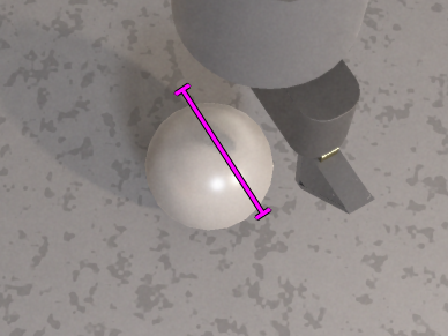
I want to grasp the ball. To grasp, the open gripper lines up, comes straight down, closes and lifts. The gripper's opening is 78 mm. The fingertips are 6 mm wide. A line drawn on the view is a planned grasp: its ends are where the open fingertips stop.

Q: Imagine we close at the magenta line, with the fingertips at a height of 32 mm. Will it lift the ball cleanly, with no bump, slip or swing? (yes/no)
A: yes
